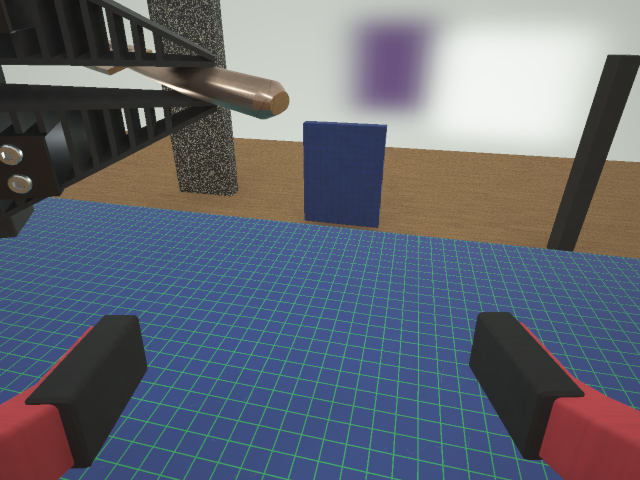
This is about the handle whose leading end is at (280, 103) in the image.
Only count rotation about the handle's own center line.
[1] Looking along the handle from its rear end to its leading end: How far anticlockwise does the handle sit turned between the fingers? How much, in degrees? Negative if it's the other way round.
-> -20
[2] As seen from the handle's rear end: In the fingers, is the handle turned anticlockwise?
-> No
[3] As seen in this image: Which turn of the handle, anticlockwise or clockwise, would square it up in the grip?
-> Clockwise
